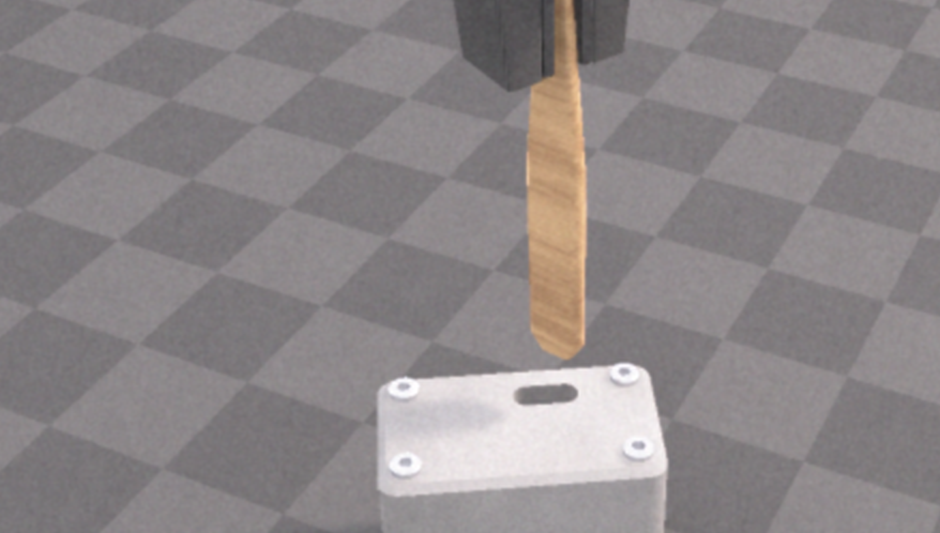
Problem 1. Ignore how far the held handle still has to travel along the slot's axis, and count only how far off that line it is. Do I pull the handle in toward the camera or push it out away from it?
Push it out away from the camera, 2.5 mm.
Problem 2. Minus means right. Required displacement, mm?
2.4 mm
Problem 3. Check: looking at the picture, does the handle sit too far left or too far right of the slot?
Too far right
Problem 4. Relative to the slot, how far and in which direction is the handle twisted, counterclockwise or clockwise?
It's twisted 40° clockwise.
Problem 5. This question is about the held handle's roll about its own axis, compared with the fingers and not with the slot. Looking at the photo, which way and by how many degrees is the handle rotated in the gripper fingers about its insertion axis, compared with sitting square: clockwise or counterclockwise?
counterclockwise, 20°
